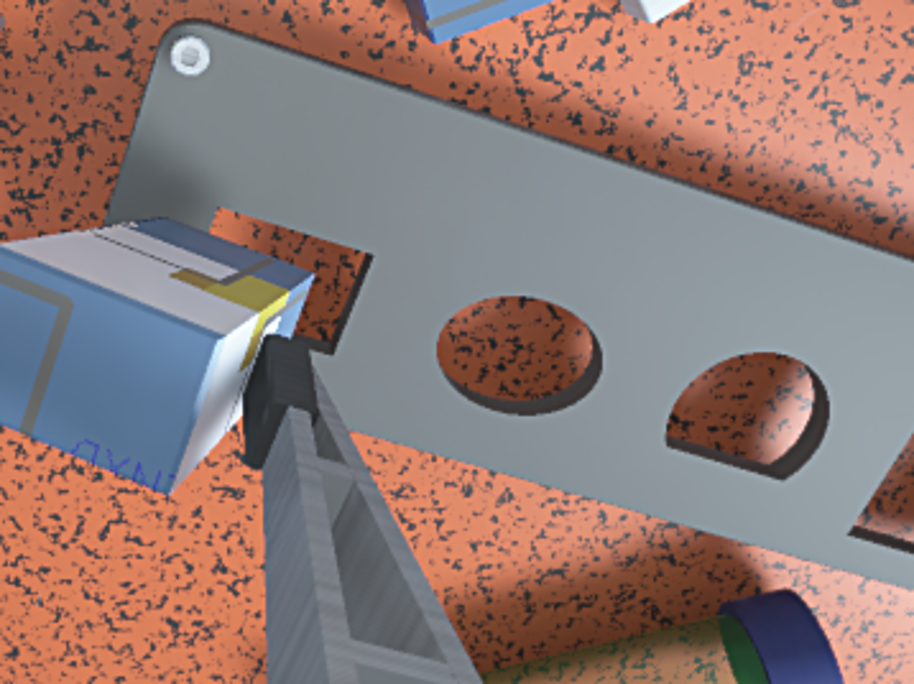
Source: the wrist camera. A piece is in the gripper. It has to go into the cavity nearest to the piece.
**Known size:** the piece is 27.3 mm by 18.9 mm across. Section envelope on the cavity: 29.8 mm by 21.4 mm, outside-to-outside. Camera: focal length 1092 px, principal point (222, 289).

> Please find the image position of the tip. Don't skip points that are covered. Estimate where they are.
(221, 295)
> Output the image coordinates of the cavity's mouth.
(277, 283)
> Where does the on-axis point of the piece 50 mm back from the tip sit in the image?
(137, 340)
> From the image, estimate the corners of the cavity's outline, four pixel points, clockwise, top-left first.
(218, 206), (374, 255), (333, 356), (181, 312)
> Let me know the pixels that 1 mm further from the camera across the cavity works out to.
5.1
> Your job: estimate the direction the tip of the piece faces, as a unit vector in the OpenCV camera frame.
[0.21, -0.11, 0.97]
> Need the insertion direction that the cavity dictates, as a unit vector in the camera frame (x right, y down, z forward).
[-0.02, -0.38, 0.93]
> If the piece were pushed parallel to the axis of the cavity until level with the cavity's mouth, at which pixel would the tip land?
(220, 270)
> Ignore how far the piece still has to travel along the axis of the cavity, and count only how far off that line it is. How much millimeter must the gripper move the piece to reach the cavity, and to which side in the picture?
10.0 mm to the right
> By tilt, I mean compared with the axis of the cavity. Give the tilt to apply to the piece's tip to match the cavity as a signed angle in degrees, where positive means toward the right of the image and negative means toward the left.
-12°
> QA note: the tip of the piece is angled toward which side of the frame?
Right
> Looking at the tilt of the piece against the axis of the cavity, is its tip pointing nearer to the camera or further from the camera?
Further
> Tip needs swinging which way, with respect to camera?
Toward the camera.
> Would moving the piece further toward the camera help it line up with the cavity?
No
